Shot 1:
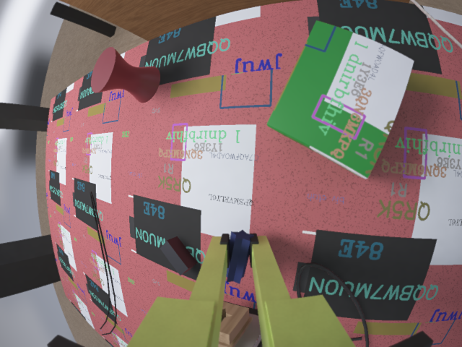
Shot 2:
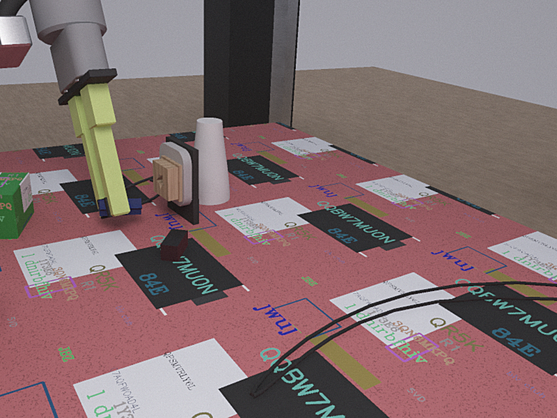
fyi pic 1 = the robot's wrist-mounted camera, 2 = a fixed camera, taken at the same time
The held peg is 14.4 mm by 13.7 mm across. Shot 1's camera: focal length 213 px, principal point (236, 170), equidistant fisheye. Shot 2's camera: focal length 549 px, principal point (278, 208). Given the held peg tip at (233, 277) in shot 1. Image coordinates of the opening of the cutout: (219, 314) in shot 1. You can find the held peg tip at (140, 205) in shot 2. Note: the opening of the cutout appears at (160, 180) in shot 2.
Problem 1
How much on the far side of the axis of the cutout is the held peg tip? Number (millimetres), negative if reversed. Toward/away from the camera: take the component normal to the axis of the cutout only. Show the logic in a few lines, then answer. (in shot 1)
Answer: Shot 1: leading end at (233, 277), cutout at (219, 314)
Shot 2: leading end at (140, 205), cutout at (160, 180)
Let g be the gap along the axis, d the offset away from shot 1's camera, and s the offset to the right in shot 1
s ≈ 10.0 mm
In shot 1 it looks 25.4 mm out along the axis: 0.77 g + 0.64 d - 0.03 s = 25.4
In shot 2 it looks 18.4 mm across the axis (down is positive): 0.99 d + 0.12 s = 18.4
Solving: g = 18.9 mm, d = 17.4 mm
Answer: 17.4

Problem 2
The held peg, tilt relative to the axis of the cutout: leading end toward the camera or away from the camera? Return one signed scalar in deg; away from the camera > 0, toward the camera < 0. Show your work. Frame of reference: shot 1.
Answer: Leading end at (233, 277)
30 mm back along its center line: (241, 241)
If it were straight, that would be at (232, 237)
The difference has a component of 3.0 px toward the camera
At about 0.54 px/mm, that's 3.0 / 0.54 = 5.6 mm
Its tail end leans asin(5.6 / 30) = 11° that way, so its leading end points away from the camera
Answer: 11

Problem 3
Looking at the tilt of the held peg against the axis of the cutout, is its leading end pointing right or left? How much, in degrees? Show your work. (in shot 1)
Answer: Leading end at (233, 277)
30 mm back along its center line: (241, 241)
If it were straight, that would be at (232, 237)
The difference has a component of 8.2 px right
At about 1.6 px/mm, that's 8.2 / 1.6 = 5.1 mm
Its tail end leans asin(5.1 / 30) = 10° that way, so its leading end points left
Answer: Left, 10°

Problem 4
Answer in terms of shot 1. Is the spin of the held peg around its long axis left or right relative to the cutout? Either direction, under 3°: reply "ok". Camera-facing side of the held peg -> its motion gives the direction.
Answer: Right
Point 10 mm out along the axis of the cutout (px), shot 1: (218, 302)
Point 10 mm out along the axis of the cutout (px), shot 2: (149, 182)
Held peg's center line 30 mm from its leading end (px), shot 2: (104, 207)
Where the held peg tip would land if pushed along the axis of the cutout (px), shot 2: (160, 201)
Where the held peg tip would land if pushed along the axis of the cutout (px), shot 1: (233, 299)

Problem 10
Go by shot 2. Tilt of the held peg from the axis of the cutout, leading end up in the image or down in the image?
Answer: Down

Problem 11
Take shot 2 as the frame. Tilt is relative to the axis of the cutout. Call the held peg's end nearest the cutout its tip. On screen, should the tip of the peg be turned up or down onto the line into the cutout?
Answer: up
